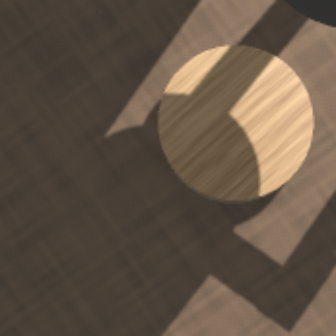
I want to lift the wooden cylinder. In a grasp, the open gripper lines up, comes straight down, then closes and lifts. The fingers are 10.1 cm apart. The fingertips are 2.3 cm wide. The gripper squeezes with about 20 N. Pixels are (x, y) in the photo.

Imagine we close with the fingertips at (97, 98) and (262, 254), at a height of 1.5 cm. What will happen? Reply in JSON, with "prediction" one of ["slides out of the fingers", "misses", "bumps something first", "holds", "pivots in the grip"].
{"prediction": "slides out of the fingers"}
